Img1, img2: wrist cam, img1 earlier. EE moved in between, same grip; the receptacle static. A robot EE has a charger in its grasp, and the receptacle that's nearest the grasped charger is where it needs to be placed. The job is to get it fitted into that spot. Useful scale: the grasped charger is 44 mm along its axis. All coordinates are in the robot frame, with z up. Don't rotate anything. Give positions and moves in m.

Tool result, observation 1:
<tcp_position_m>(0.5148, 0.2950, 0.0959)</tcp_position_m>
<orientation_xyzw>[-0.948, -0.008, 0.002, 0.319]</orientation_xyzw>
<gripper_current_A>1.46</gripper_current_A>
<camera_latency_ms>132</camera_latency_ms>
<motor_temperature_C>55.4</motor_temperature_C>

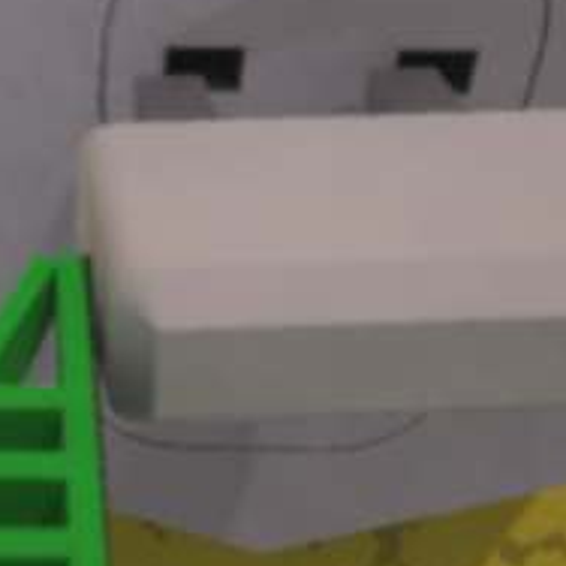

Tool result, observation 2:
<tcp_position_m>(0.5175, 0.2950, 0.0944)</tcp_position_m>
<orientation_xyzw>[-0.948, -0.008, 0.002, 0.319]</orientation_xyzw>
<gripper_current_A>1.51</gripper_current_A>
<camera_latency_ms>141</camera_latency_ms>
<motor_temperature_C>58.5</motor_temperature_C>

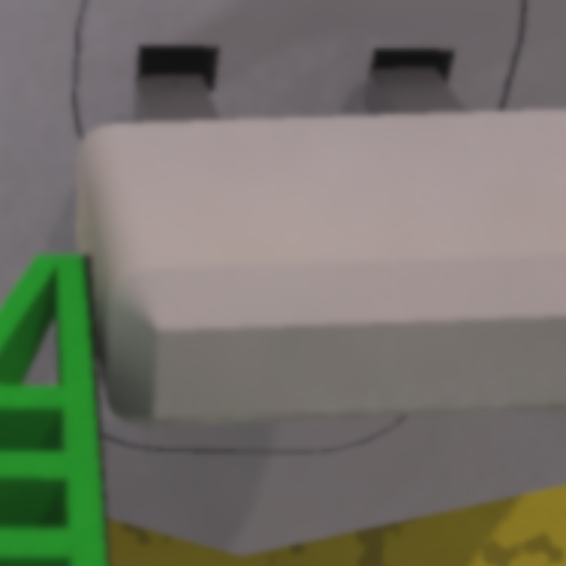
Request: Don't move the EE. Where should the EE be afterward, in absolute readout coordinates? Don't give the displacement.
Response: (0.5175, 0.2950, 0.0944)
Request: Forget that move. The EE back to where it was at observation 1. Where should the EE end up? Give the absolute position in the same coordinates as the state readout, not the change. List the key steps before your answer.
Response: Now at (0.5175, 0.2950, 0.0944)
Move by (-0.0027, 0.0000, 0.0015)
x: 0.5175 - 0.0027 = 0.5148
y: 0.2950 + 0.0000 = 0.2950
z: 0.0944 + 0.0015 = 0.0959
Answer: (0.5148, 0.2950, 0.0959)
